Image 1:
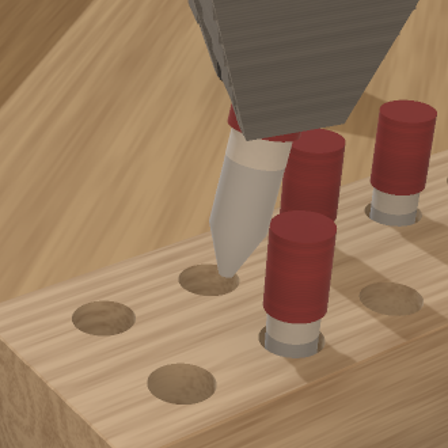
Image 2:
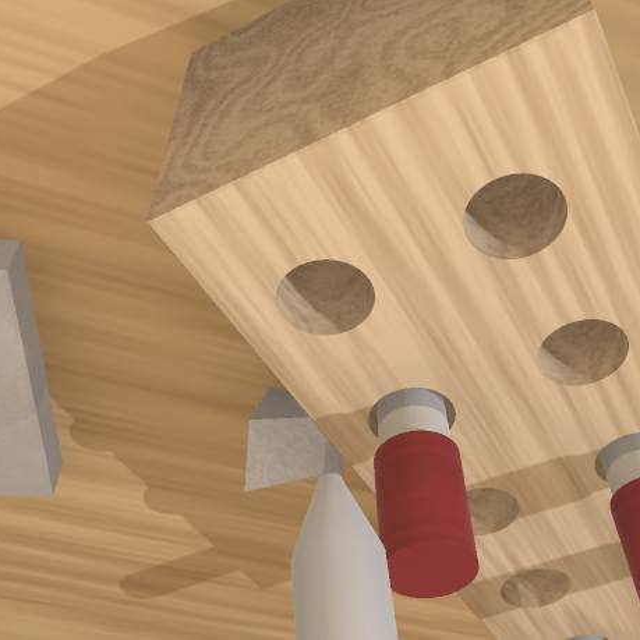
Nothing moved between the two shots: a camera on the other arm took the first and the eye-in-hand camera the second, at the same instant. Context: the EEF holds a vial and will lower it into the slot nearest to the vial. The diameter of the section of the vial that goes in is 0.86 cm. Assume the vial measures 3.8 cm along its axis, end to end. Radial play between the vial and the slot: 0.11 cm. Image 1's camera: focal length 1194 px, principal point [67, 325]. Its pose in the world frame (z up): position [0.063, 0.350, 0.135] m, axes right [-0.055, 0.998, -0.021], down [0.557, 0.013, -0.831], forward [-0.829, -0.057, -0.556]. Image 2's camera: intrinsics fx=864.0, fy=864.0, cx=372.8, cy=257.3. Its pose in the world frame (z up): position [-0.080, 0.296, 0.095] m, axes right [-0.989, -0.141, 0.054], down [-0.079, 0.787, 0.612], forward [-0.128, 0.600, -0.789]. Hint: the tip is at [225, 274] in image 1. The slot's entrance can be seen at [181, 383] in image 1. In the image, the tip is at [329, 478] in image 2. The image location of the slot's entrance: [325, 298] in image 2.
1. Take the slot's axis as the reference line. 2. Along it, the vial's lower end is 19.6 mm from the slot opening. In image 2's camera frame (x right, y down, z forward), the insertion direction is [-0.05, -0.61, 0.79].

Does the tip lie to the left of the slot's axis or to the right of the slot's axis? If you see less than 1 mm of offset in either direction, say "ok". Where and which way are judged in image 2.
ok
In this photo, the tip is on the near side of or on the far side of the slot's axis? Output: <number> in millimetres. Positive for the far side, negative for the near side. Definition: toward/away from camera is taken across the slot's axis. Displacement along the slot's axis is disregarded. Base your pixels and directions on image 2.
+5.9
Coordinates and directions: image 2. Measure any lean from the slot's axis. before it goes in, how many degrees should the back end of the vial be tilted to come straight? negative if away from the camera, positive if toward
+11°
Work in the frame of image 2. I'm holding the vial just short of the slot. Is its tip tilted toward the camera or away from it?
Toward the camera.
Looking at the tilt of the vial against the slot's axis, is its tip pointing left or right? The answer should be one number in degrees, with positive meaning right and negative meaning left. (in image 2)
-5
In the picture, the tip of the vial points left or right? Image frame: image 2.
left
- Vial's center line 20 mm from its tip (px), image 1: [258, 147]
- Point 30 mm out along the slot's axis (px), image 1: [188, 214]
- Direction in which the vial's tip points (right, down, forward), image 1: [-0.17, 0.87, 0.47]
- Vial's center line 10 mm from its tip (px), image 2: [340, 582]
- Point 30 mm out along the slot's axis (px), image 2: [329, 535]
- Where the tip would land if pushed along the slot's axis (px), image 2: [327, 338]
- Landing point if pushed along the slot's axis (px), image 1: [219, 381]
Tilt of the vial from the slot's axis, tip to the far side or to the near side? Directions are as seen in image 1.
Near side
